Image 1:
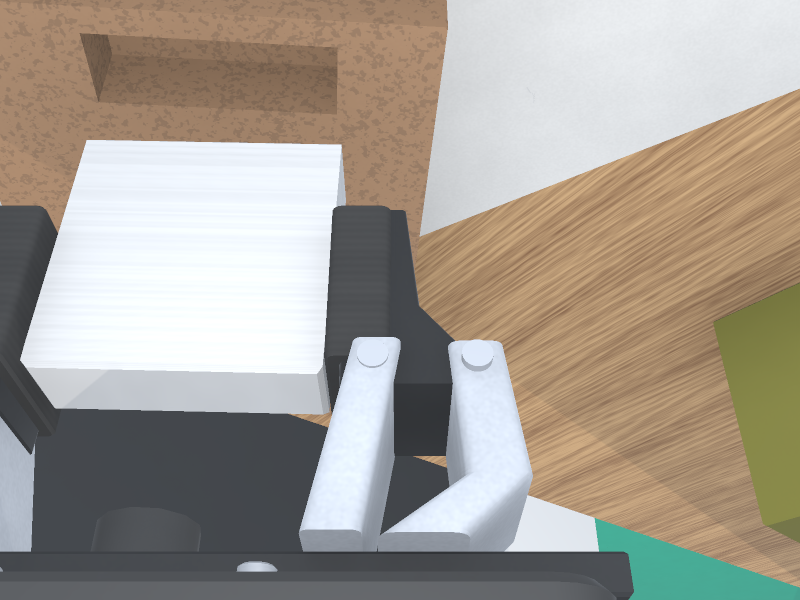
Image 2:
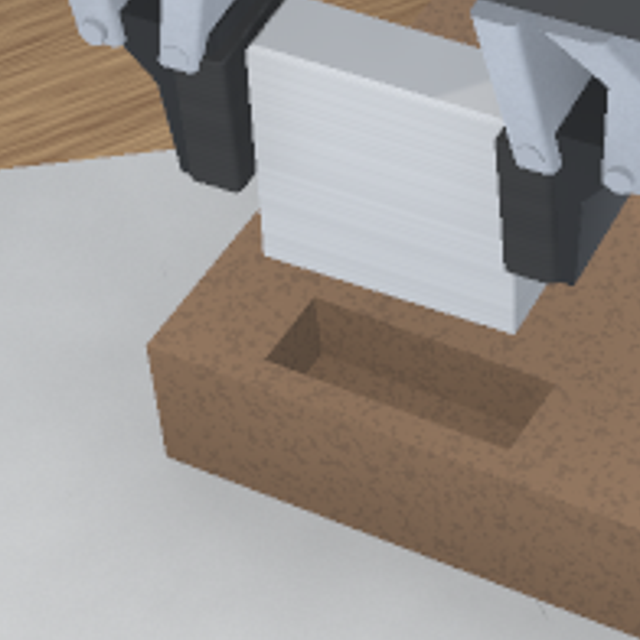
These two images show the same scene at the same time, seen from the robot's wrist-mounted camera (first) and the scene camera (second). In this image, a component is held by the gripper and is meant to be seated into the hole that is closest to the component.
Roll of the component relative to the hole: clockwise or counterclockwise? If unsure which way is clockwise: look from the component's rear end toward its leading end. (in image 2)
Counterclockwise

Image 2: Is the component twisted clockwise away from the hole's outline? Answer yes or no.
No

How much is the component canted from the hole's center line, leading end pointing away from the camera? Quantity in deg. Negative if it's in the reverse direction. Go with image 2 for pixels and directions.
-1

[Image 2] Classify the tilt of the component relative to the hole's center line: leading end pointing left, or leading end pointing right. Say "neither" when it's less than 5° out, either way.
neither

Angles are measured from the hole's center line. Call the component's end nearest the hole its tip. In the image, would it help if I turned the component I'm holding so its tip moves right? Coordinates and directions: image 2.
Yes

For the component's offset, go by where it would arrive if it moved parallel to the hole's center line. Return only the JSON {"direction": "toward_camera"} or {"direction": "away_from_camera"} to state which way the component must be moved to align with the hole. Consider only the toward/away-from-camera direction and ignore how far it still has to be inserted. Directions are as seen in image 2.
{"direction": "toward_camera"}

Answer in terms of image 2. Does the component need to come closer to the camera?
Yes.
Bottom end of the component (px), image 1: [221, 167]
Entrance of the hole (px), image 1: [214, 75]
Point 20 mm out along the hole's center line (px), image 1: [200, 149]
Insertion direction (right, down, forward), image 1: [0.00, -0.81, 0.58]
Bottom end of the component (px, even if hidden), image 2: [408, 268]
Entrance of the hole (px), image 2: [409, 372]
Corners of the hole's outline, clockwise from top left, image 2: [314, 296], [556, 384], [508, 450], [264, 359]
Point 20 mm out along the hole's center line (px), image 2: [401, 291]
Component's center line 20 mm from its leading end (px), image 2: [404, 182]
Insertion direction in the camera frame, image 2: [0.02, 0.68, 0.73]
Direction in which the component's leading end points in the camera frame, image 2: [-0.02, 0.69, 0.72]
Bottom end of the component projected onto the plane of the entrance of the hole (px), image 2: [415, 339]
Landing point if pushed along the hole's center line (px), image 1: [231, 104]

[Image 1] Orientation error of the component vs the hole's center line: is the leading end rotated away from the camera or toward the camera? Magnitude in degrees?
2° toward

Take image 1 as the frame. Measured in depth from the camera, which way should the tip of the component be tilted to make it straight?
Away from the camera

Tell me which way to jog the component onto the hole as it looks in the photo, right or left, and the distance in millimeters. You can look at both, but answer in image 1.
Left, 4 millimeters

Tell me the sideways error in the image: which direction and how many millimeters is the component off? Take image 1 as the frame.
Right, 4 mm
